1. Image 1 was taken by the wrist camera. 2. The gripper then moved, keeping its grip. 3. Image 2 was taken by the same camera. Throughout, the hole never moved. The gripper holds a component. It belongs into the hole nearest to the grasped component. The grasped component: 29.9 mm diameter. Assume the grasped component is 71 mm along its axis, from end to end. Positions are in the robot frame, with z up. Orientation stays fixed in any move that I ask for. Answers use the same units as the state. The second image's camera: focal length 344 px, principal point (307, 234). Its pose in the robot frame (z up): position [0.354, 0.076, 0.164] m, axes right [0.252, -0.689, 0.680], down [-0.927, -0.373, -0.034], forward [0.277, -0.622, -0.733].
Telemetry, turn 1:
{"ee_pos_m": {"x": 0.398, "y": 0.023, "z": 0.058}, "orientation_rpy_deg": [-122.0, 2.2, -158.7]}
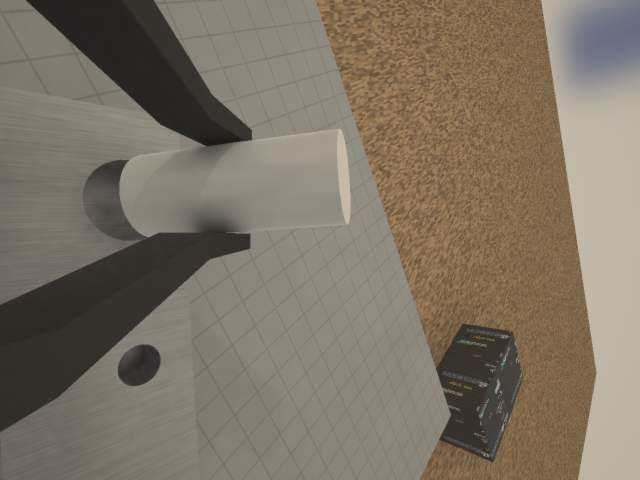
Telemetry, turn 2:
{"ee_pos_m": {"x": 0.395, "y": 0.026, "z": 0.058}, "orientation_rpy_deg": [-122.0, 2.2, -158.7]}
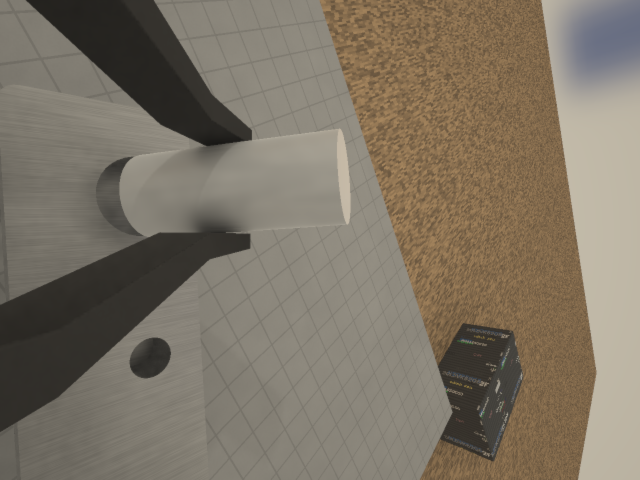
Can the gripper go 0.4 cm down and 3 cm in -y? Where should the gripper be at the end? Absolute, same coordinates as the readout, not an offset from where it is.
{"x": 0.395, "y": -0.004, "z": 0.054}
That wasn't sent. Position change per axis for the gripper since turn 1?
{"x": -0.003, "y": 0.003, "z": 0.000}
